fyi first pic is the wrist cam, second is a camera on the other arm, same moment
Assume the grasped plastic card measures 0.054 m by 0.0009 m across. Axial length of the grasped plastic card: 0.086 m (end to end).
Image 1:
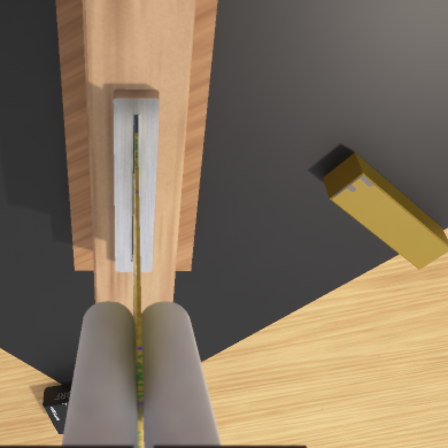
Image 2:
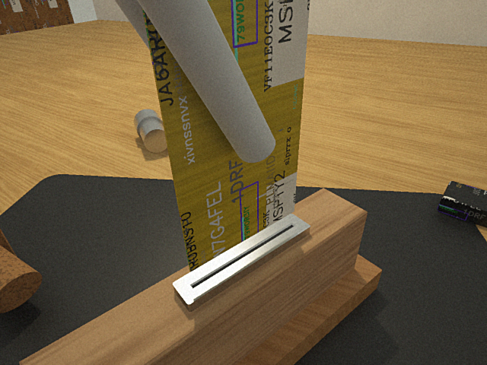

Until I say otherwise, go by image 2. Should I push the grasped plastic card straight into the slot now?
Yes. It's lined up and straight, so slide it straight in.
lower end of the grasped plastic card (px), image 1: (135, 211)
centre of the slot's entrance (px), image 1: (134, 194)
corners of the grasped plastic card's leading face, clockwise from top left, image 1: (134, 137), (137, 137), (135, 273), (132, 273)
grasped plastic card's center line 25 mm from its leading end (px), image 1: (135, 270)
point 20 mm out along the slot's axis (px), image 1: (135, 239)
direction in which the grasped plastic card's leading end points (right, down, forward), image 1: [-0.01, -0.71, 0.70]
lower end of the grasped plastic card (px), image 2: (247, 238)
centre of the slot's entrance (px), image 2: (247, 252)
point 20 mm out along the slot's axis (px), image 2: (246, 215)
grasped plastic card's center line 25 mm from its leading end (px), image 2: (245, 188)
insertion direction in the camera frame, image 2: [0.04, 0.83, 0.56]
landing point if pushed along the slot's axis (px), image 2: (247, 252)
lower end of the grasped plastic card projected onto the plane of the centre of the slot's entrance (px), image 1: (134, 194)
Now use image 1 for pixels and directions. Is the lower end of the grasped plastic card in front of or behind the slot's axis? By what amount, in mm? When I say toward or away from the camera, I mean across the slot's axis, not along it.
0 mm
